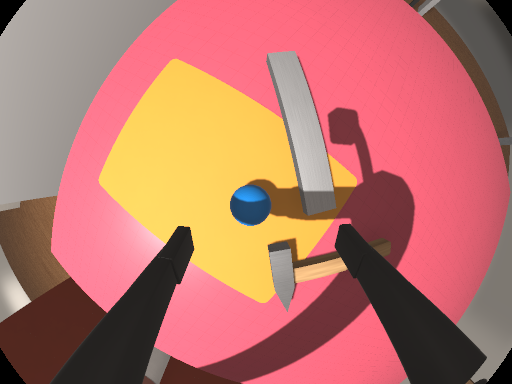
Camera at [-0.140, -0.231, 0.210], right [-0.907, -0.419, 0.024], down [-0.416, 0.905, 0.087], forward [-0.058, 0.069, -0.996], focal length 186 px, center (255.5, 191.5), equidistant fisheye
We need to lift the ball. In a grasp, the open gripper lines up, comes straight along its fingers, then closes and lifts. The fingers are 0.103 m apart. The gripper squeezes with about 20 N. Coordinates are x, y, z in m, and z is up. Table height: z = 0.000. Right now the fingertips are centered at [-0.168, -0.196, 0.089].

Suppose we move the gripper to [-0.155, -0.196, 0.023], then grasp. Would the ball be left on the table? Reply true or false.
false
